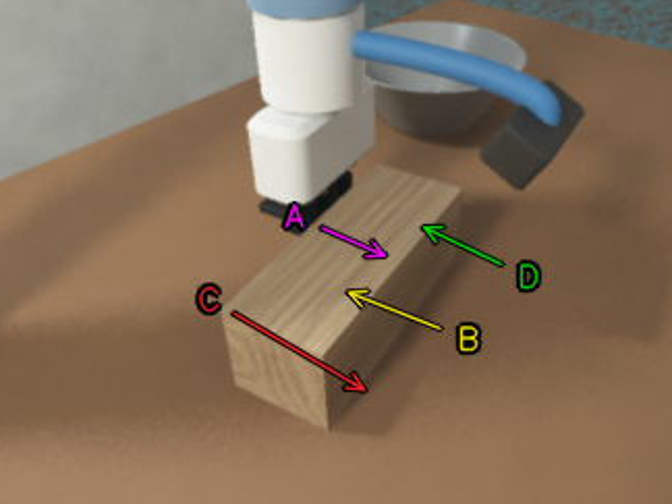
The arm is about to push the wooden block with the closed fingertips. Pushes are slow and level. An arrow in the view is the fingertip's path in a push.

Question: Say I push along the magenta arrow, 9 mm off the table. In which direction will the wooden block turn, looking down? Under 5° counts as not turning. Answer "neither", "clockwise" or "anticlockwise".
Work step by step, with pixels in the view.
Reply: The push goes from (321, 228) to (384, 255).
In the view, it goes mostly right.
The center of mass is at (356, 280). Projected to the push's height, it's at (356, 304).
The push's line passes above the center of mass.
Pushing right, above the center of mass, turns it clockwise.
Answer: clockwise
